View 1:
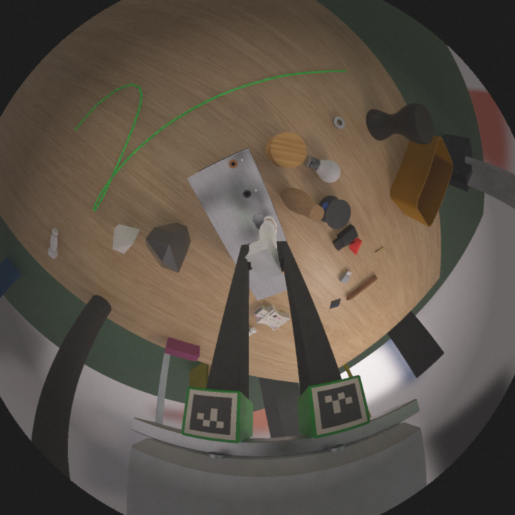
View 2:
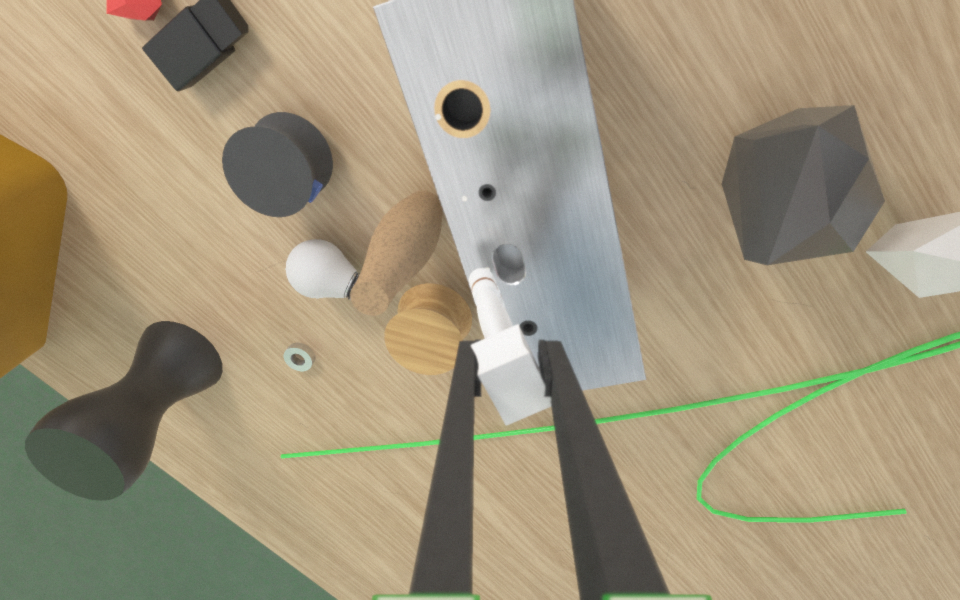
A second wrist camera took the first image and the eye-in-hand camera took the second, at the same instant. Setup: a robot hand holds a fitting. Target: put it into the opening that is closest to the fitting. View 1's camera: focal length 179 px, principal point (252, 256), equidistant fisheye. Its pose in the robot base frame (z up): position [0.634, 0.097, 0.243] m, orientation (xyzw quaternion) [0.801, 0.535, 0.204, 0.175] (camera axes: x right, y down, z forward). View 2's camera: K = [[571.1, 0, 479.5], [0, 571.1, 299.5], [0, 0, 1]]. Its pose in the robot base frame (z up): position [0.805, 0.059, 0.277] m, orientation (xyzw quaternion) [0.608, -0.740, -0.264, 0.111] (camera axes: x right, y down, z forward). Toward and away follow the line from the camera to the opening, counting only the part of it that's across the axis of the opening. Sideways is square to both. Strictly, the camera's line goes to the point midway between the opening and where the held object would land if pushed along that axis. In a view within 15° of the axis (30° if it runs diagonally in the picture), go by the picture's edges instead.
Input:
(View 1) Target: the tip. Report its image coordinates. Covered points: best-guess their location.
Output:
(270, 222)
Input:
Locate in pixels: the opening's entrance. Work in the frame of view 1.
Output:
(259, 222)
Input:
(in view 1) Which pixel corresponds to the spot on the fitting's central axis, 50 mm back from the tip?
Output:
(266, 251)
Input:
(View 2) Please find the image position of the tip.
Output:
(484, 284)
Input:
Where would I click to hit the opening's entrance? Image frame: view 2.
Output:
(509, 264)
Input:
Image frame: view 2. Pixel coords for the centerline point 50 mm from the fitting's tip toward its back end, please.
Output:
(506, 357)
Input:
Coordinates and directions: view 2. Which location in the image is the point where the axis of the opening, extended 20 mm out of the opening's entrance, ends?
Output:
(506, 288)
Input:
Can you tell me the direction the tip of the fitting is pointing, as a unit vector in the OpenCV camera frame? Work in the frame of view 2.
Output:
[-0.14, -0.48, 0.86]
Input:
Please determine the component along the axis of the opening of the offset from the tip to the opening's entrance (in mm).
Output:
12.5 mm
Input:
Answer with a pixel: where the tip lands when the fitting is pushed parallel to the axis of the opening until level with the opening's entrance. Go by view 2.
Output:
(486, 269)
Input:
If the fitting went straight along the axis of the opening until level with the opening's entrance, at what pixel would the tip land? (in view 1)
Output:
(268, 218)
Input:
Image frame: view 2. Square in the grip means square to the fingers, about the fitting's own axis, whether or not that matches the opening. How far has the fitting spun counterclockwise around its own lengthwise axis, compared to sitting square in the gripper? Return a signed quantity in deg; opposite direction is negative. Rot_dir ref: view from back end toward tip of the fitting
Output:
23.4
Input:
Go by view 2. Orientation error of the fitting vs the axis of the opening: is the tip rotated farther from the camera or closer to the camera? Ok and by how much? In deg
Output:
Farther, 2.8 degrees
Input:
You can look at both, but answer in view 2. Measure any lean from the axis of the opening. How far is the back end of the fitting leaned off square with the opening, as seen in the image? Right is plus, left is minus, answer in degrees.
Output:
12.6°
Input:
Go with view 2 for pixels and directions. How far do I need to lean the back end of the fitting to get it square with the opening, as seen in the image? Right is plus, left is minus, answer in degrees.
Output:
-12.6°
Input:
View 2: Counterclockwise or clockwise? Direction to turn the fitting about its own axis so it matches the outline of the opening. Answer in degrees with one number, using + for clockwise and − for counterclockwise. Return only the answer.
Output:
6.7
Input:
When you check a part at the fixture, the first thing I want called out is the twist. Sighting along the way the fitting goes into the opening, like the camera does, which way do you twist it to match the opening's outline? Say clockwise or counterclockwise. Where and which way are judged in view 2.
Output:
clockwise
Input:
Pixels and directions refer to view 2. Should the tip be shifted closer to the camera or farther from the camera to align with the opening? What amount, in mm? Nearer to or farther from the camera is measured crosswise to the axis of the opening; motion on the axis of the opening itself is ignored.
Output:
Closer, 3.6 mm
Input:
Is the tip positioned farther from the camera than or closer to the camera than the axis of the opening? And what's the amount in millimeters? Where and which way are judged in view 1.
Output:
Closer, 0.4 mm
